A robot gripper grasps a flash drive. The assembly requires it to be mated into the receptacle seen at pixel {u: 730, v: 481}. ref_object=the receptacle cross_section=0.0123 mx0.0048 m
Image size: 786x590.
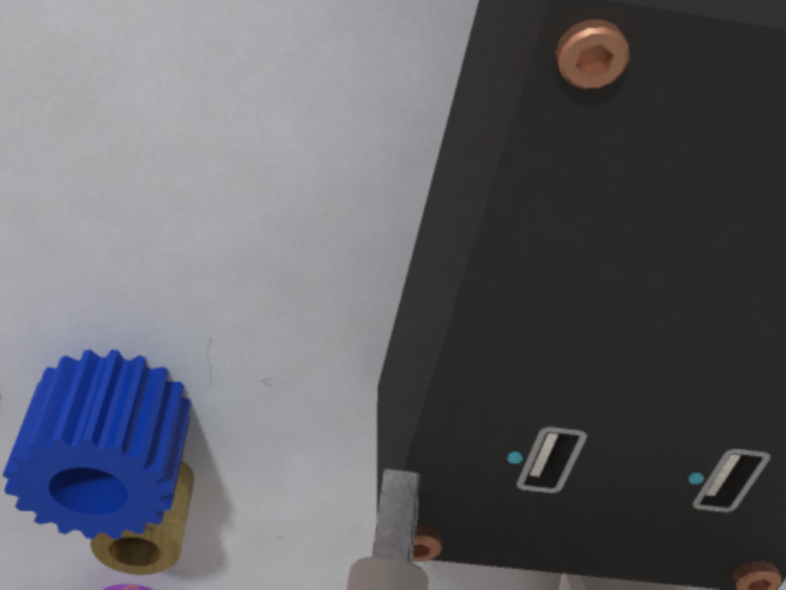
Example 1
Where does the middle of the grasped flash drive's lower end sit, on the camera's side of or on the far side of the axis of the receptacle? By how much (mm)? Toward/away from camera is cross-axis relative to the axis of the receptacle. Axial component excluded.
19.7 mm to the camera's side

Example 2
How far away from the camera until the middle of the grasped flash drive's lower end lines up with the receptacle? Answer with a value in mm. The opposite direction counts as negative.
19.7

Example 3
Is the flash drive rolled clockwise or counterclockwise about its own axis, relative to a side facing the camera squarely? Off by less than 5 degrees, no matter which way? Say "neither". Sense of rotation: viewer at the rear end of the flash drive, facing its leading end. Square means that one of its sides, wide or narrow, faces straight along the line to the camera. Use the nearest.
neither

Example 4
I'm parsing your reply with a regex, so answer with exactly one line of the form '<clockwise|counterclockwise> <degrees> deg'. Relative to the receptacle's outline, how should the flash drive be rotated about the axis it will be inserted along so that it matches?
clockwise 10 deg

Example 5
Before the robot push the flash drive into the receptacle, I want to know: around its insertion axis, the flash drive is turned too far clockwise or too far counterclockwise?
Too far counterclockwise

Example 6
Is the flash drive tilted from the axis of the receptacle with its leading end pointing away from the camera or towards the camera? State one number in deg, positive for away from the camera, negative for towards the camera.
-6

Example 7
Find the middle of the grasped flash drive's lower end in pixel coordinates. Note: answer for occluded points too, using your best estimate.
(401, 492)

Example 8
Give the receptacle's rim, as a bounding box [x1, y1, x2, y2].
[698, 452, 764, 508]

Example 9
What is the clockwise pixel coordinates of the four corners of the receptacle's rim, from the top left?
(731, 452), (764, 456), (729, 508), (698, 504)

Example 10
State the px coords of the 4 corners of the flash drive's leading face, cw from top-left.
(384, 467), (419, 471), (417, 515), (384, 511)

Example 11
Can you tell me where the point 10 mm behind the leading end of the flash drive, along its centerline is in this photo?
(391, 568)

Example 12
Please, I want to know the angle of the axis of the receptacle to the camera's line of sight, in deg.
57

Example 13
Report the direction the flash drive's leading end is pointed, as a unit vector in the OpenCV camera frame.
[0.14, -0.69, 0.71]

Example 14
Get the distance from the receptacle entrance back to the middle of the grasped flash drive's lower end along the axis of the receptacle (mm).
8.0

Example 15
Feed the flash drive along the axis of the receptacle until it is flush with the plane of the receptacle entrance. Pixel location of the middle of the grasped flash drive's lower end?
(400, 441)

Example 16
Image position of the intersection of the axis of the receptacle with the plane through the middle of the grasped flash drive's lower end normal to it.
(748, 531)
